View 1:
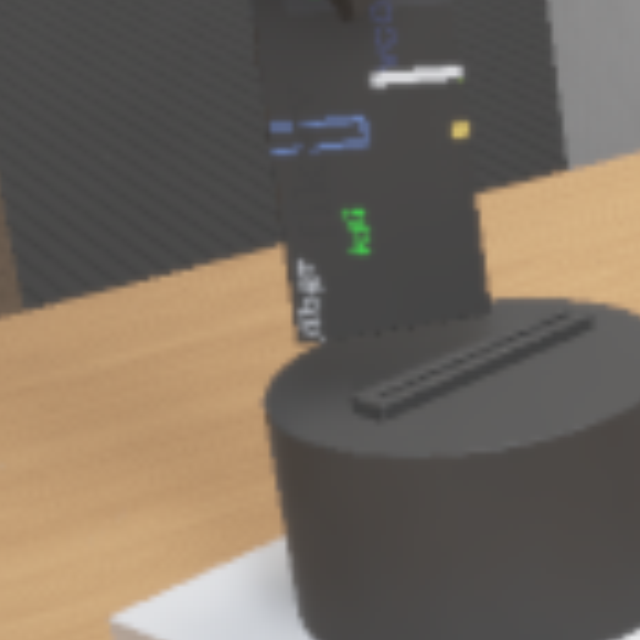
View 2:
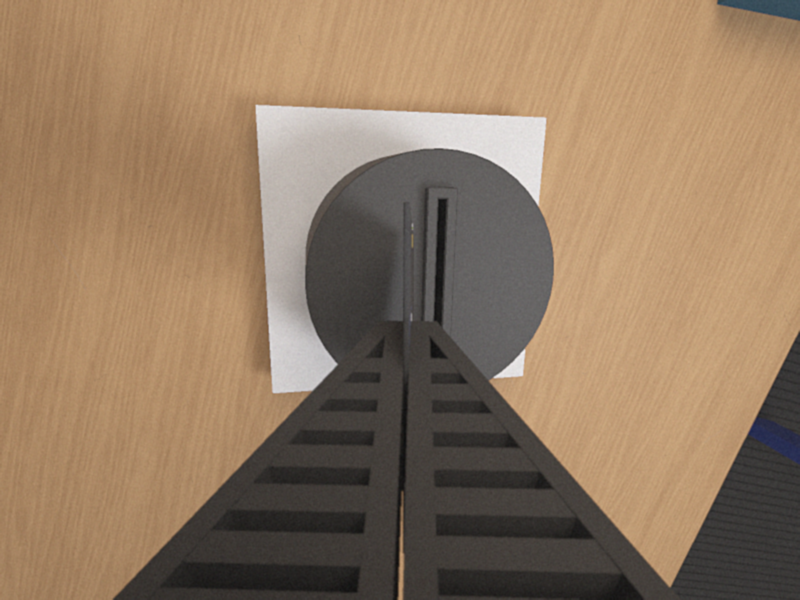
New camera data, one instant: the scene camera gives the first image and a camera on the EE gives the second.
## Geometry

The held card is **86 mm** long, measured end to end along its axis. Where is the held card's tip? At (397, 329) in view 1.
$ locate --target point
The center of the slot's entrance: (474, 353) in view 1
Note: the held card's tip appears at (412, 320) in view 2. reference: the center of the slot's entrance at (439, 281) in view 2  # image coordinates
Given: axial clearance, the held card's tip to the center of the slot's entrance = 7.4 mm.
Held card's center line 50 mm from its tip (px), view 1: (366, 101)
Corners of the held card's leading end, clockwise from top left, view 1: (301, 344), (485, 315), (487, 315), (304, 344)
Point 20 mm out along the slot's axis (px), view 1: (462, 267)
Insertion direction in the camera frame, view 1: [0.09, 0.91, 0.41]
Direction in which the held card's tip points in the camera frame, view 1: [0.12, 0.99, 0.12]
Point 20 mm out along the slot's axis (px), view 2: (457, 295)
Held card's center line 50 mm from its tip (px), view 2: (409, 344)
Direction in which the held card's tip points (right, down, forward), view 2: [0.04, -0.06, 1.00]
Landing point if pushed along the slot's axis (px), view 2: (407, 314)
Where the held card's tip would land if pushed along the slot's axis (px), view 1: (401, 360)
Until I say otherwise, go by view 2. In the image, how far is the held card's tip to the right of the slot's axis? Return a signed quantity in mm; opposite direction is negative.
-11.3
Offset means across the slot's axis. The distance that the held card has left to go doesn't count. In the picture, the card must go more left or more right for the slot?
More right
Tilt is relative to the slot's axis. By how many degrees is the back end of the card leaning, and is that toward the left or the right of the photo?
13.0°, toward the left.
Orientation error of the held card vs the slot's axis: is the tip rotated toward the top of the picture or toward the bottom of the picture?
Down
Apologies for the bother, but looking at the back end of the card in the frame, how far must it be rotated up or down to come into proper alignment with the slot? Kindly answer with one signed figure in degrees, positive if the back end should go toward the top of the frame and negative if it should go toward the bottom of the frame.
-11.4°
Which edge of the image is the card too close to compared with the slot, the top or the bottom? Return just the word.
bottom
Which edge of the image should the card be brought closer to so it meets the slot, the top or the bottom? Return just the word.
top
